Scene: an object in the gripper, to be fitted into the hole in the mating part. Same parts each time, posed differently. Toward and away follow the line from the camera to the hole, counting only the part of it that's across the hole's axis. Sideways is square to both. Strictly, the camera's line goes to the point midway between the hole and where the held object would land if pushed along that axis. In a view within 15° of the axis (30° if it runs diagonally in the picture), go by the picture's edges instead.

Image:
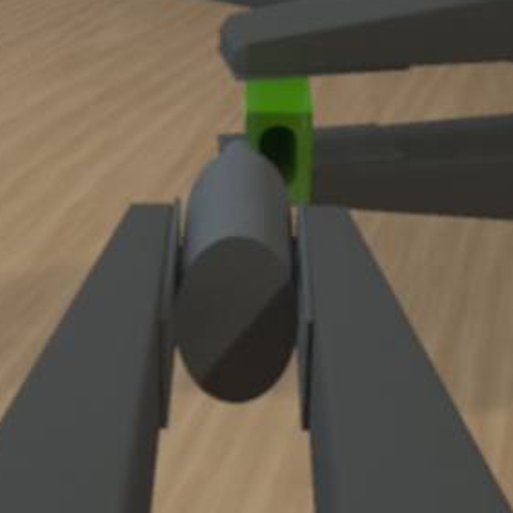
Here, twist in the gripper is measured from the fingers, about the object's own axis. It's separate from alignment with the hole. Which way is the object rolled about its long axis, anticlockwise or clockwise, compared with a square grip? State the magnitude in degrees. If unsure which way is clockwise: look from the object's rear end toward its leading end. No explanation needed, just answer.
0°

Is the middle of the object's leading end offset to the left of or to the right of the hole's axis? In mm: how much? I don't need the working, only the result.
5.6 mm left

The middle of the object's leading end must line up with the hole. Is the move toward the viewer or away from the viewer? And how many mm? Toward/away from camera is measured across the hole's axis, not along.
0.1 mm away

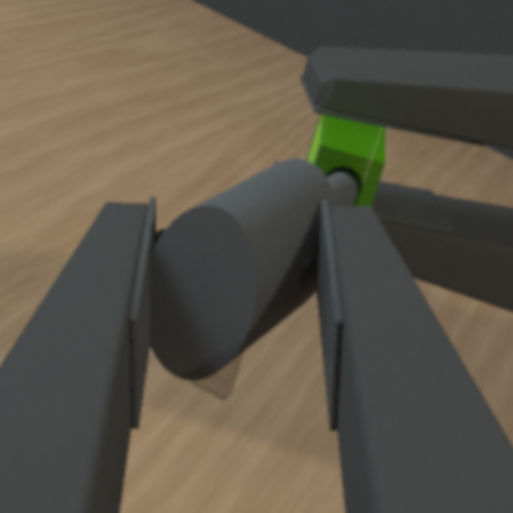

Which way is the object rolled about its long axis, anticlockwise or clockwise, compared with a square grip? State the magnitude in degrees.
15° clockwise

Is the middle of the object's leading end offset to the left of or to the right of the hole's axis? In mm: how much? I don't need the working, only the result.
0.0 mm

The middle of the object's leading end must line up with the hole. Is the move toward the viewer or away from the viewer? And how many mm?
0.0 mm

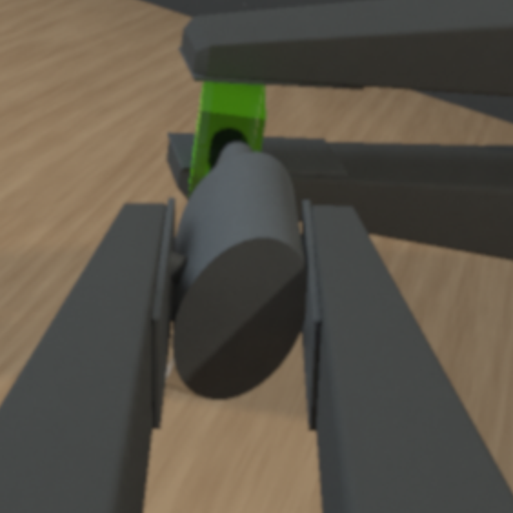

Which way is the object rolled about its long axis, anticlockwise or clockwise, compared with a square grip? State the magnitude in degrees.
21° clockwise

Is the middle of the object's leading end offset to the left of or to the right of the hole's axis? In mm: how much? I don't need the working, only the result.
0.7 mm right

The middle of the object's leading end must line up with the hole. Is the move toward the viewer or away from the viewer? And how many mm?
1.8 mm away

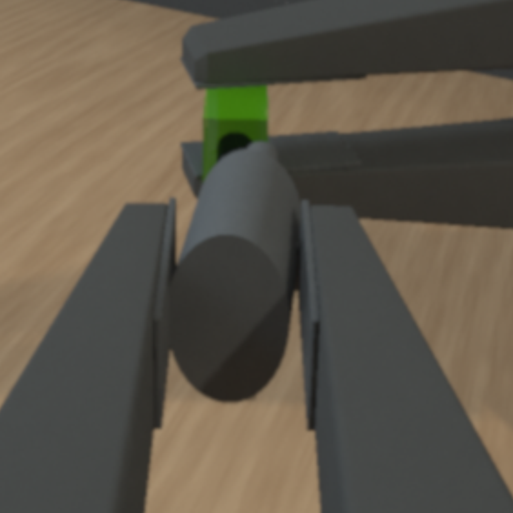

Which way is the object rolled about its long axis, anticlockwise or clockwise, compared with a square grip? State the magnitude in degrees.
0°

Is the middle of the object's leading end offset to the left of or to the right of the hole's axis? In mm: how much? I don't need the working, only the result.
3.9 mm right

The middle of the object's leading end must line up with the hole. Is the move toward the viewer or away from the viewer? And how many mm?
3.1 mm away

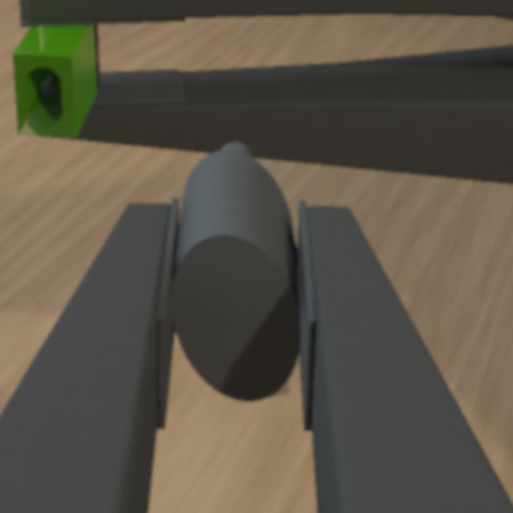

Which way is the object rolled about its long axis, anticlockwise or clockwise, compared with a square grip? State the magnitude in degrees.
14° anticlockwise

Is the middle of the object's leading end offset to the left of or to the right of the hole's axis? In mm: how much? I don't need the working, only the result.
32.1 mm right

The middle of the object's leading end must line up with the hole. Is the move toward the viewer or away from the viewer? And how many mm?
13.6 mm away

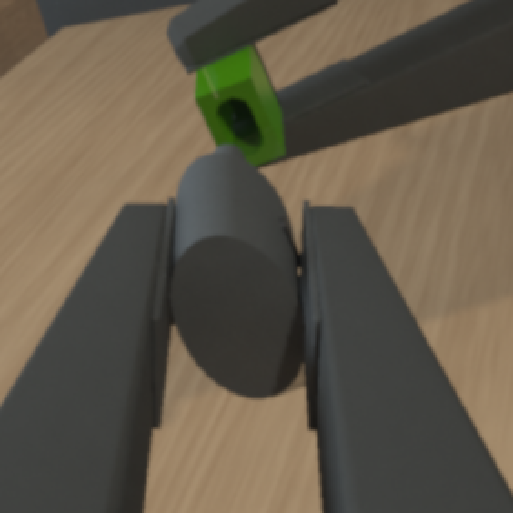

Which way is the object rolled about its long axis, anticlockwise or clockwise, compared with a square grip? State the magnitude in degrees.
22° anticlockwise

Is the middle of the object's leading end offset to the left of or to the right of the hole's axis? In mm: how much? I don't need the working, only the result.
1.0 mm left

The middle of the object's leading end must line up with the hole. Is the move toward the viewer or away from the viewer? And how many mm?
3.2 mm away
